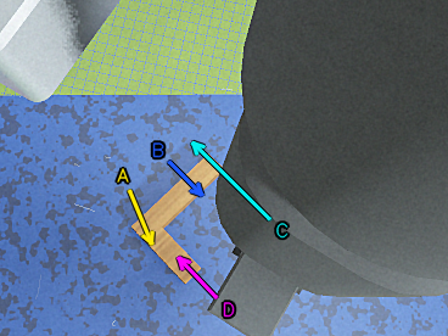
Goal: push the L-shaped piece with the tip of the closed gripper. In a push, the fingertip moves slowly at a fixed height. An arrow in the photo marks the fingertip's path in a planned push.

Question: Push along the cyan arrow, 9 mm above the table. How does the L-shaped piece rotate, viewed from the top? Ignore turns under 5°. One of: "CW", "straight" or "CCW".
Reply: CCW
